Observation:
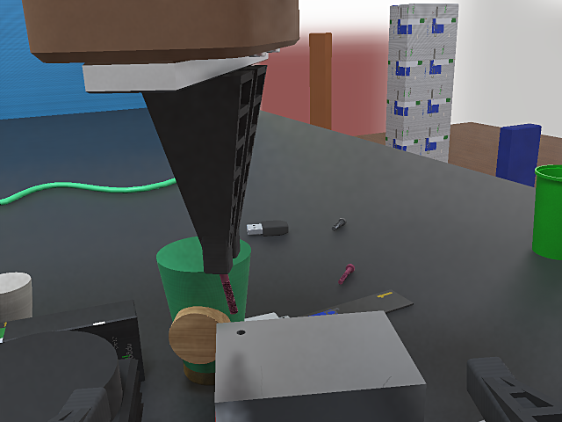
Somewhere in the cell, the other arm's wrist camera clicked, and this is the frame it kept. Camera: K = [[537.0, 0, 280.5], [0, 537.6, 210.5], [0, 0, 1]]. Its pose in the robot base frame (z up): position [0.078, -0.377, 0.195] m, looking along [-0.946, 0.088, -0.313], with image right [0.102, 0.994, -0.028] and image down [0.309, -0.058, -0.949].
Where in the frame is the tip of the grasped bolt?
(234, 312)

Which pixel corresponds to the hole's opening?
(241, 332)

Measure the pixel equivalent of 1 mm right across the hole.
2.7

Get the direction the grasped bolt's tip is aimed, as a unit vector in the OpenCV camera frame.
[0.23, 0.94, 0.26]

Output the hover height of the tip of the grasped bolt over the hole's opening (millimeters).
9.2 mm

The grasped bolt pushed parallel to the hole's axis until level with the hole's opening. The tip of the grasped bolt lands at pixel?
(235, 335)

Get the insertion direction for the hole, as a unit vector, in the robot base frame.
[0.00, 0.00, -1.00]

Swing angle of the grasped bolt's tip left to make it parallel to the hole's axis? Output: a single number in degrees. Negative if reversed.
11

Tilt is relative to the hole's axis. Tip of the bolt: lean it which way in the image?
Left

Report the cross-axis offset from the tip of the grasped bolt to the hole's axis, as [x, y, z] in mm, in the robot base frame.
[-1.6, 2.0, 0.0]

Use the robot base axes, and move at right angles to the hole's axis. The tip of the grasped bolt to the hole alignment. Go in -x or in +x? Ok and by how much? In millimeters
-x, 1.6 mm

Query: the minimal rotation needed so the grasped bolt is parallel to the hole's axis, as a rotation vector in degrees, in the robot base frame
[-11, 4, 0]

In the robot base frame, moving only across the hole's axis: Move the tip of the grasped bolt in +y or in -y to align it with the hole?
+y

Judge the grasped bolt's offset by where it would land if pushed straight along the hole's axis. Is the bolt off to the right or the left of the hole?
It's off to the left.

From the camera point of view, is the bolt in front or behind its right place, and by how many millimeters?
In front, 1.6 mm

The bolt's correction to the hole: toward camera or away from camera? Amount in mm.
Away from camera, 1.6 mm.
